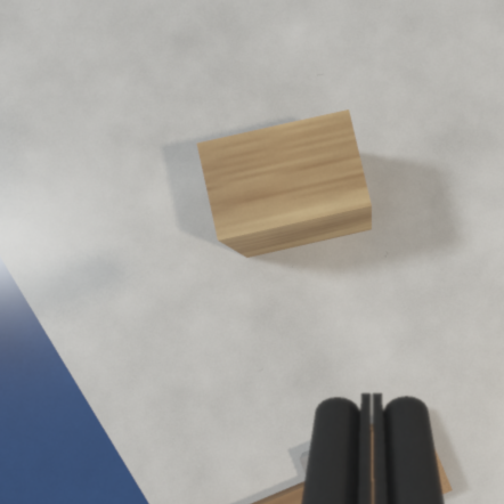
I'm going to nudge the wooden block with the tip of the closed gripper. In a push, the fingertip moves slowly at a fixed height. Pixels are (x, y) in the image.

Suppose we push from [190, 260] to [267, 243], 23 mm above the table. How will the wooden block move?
It slides, and turns counterclockwise by about 20° (seen from above).
